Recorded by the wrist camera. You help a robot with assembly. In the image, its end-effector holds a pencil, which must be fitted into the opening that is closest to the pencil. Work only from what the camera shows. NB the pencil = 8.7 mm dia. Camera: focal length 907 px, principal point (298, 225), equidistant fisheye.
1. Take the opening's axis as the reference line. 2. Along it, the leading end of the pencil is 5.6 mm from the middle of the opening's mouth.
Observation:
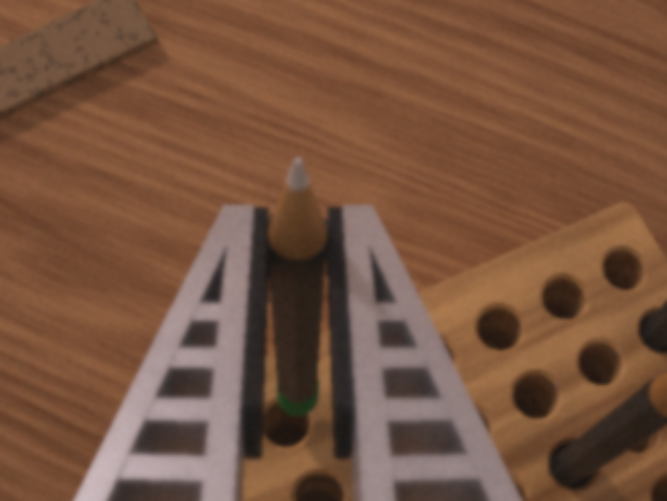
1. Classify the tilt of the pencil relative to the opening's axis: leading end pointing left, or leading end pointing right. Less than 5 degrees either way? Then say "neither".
neither

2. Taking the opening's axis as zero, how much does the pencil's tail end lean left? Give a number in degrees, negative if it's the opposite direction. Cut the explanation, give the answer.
0

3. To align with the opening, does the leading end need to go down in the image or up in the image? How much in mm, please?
Down, 4 mm

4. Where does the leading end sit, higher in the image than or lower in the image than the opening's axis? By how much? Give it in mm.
Higher, 4 mm

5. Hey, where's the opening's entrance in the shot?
(285, 422)

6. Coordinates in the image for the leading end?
(297, 397)

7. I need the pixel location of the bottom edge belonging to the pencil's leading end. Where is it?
(297, 412)

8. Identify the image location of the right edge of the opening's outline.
(310, 422)

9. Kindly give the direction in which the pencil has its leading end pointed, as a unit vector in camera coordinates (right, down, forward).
[0.00, 0.44, 0.90]

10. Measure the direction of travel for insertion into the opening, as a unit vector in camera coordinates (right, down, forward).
[0.00, 0.44, 0.90]

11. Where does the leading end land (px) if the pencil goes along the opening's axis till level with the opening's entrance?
(297, 403)

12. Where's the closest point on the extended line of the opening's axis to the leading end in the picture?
(285, 416)
